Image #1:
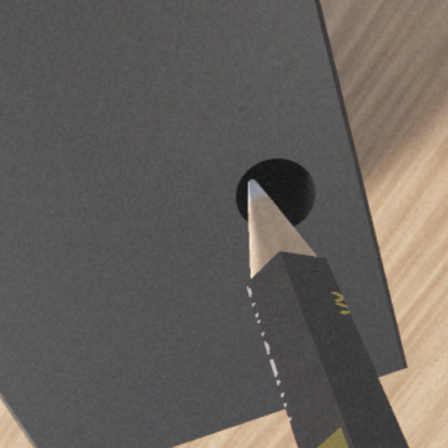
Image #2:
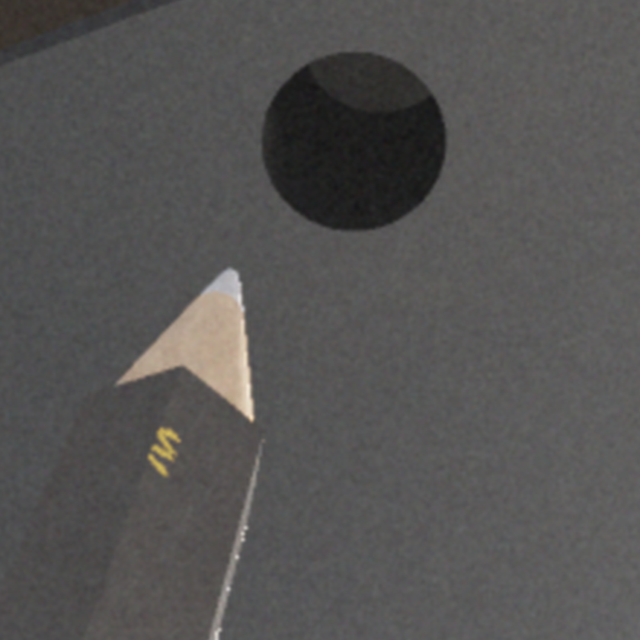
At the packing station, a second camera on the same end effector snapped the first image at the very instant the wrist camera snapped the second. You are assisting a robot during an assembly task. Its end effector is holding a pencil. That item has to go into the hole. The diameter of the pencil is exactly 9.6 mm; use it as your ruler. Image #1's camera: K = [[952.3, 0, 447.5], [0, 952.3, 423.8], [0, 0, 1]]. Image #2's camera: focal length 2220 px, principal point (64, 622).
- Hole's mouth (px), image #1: (276, 196)
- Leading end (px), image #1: (252, 183)
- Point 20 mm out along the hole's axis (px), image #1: (309, 278)
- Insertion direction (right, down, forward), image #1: [-0.32, -0.64, 0.70]
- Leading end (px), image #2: (229, 277)
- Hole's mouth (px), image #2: (353, 143)
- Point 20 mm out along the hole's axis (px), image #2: (321, 270)
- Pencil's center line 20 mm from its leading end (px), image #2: (176, 430)
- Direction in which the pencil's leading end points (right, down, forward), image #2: [0.19, -0.49, 0.85]
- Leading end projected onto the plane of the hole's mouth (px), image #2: (248, 224)
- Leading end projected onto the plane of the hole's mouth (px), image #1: (240, 151)
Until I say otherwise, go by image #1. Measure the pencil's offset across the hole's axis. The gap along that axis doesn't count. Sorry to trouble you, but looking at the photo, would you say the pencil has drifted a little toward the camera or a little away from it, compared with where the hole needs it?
toward
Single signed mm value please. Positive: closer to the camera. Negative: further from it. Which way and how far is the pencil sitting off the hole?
7.4
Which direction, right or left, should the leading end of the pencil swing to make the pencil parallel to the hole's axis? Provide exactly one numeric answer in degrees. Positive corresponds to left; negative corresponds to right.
0.0
